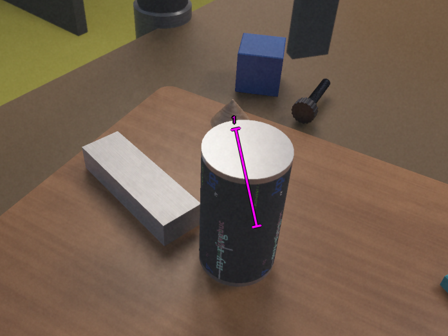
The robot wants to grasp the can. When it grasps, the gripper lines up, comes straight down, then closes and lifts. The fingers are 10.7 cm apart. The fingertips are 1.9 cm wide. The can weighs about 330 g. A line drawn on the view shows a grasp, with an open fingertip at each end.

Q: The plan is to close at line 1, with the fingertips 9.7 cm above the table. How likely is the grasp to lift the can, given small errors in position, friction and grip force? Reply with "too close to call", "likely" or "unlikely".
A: likely
